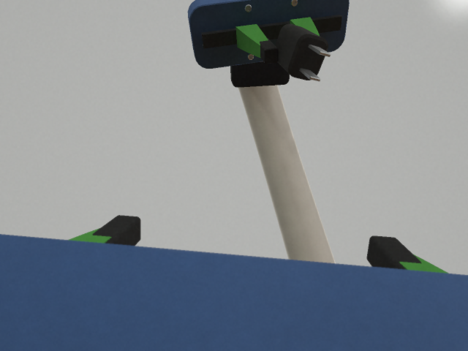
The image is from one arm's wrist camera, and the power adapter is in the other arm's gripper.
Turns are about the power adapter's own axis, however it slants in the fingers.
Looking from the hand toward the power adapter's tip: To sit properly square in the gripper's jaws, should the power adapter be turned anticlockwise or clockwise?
clockwise

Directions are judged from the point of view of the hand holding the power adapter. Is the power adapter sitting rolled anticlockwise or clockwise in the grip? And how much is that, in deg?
anticlockwise, 21°
